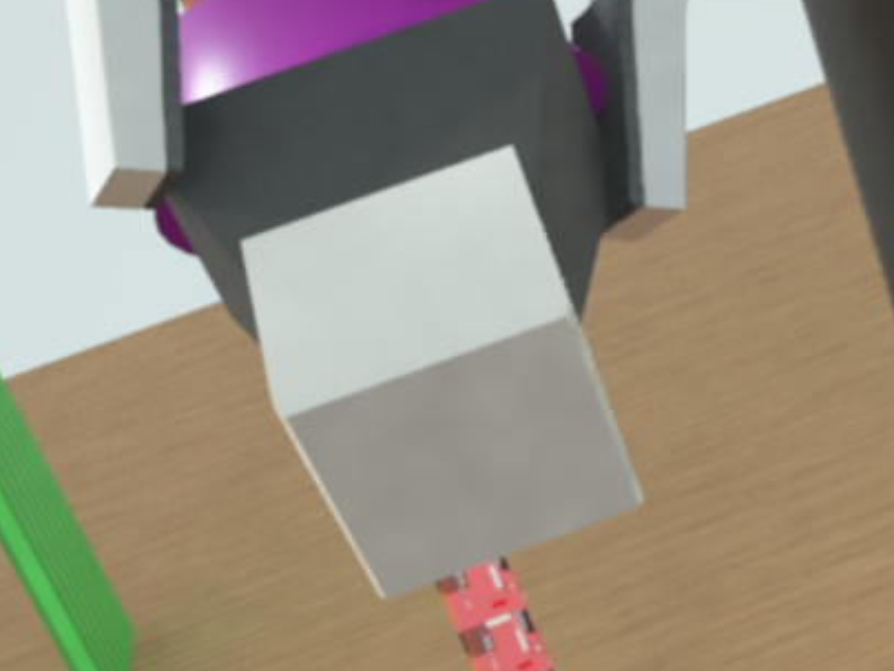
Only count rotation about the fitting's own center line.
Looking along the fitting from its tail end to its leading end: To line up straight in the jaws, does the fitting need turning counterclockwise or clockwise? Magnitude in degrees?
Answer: 31° counterclockwise

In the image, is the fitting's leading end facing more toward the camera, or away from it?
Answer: Toward

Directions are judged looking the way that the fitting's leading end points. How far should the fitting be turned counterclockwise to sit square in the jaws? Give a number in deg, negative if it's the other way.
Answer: 31
